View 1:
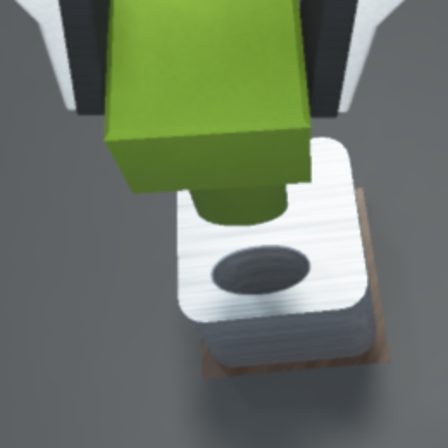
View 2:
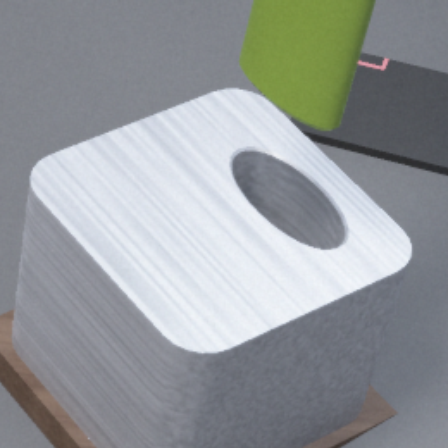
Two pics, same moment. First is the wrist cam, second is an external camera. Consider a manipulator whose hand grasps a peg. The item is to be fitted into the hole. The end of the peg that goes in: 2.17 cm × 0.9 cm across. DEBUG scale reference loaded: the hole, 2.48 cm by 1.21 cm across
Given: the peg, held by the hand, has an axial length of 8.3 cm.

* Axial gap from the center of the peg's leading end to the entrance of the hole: 22.8 mm
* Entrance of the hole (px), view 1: [260, 269]
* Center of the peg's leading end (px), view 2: [287, 97]
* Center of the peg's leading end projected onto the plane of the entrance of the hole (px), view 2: [260, 208]
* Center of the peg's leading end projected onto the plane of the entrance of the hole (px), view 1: [258, 248]
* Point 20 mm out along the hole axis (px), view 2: [312, 100]
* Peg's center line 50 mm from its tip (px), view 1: [222, 124]
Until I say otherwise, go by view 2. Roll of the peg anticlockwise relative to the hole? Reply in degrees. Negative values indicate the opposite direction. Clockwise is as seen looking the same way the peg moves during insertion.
-1
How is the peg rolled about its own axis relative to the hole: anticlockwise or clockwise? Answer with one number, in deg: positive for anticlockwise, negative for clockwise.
-1
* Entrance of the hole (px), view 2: [288, 197]
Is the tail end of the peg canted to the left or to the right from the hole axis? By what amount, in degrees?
Right, 1°
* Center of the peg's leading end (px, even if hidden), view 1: [242, 209]
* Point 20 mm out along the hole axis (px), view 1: [245, 236]
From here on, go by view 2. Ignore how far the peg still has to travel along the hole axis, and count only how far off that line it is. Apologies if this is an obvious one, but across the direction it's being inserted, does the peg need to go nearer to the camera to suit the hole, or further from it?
further
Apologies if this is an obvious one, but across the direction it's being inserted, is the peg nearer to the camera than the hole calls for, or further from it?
nearer
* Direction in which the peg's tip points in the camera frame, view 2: [-0.17, 0.76, 0.63]
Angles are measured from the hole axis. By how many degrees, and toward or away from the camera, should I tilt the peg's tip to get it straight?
10 degrees, away from the camera.
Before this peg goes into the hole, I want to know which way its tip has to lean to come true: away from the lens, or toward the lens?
Away from the lens
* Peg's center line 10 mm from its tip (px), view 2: [302, 38]
